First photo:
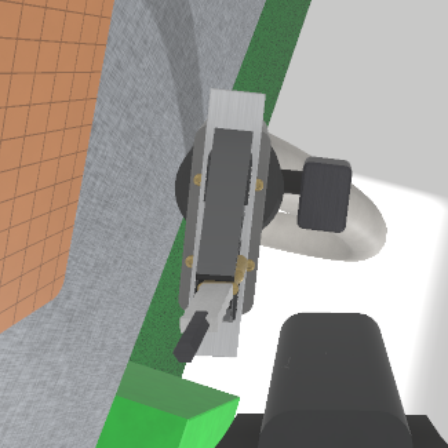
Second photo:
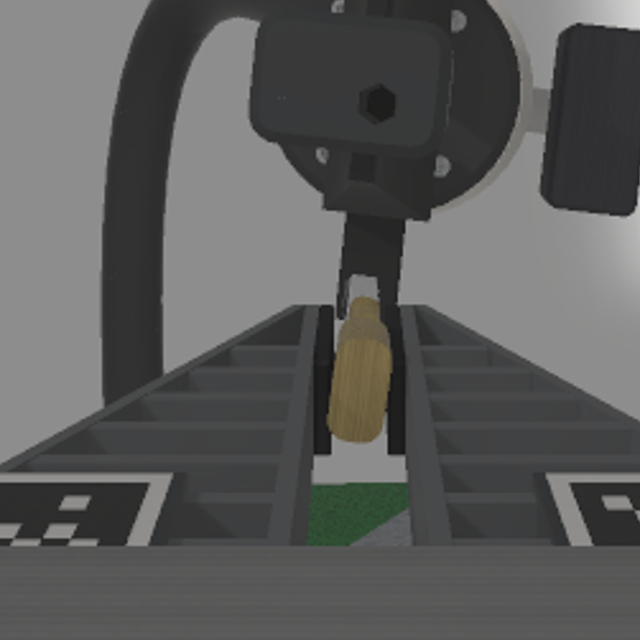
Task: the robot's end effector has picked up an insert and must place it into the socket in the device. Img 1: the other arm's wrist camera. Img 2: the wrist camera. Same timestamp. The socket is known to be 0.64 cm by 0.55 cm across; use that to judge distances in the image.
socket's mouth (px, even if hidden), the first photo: [316, 359]
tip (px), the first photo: [184, 352]
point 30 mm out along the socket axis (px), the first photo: [317, 313]
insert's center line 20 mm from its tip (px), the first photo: [204, 314]
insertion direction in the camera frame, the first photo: [0.01, -0.01, -1.00]
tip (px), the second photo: [359, 291]
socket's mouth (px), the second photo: [377, 104]
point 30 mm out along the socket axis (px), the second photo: [360, 105]
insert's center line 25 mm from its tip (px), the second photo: [359, 324]
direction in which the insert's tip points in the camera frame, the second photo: [0.00, 0.00, 1.00]
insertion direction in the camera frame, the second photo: [0.09, -0.01, 1.00]
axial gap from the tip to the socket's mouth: 1.9 mm
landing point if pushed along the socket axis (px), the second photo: [360, 289]
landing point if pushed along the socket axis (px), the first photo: [182, 356]

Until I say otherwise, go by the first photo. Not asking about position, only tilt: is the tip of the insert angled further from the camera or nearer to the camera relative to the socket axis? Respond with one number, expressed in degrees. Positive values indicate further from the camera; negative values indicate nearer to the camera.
5.2

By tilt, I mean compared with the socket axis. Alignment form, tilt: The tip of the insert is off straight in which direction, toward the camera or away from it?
The tip is off straight by 5.2° away from the camera.

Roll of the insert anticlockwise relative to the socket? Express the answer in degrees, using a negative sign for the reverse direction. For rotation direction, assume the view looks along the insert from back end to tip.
-1.9

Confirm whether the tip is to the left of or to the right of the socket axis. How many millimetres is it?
28.5 mm left

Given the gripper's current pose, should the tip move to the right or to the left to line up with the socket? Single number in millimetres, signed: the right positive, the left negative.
28.5

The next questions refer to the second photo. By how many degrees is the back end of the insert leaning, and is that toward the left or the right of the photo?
5.2°, toward the right.

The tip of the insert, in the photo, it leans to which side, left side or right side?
left

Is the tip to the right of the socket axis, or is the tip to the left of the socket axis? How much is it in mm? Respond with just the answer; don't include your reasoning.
2.6 mm left

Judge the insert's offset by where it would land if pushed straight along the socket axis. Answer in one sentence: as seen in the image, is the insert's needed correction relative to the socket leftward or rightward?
Its needed correction is rightward.
